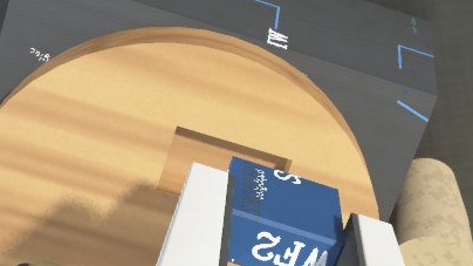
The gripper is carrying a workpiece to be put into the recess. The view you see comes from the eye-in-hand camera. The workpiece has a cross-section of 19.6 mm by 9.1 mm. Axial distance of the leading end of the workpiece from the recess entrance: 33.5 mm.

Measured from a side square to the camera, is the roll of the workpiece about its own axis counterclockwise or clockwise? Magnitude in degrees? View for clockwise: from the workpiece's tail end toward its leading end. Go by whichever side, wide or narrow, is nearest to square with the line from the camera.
19 deg clockwise
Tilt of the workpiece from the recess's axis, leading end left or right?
right
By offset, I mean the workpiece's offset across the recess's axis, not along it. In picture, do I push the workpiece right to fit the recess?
No
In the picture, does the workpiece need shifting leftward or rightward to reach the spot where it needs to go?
It needs shifting leftward.
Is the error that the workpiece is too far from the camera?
No
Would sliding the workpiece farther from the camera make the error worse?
No
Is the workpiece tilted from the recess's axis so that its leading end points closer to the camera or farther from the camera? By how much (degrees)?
2 deg closer
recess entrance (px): (224, 174)
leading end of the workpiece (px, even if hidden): (277, 193)
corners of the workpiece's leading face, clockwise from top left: (235, 158), (333, 189), (318, 227), (221, 197)
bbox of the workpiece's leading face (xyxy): [221, 158, 333, 227]
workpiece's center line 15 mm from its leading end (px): (277, 234)
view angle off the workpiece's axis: 26 deg
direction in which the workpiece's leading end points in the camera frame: [-0.02, -0.31, 0.95]
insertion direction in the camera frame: [-0.05, -0.28, 0.96]
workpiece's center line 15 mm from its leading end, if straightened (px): (279, 231)
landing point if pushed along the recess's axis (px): (272, 126)
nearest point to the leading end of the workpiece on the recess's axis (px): (220, 248)
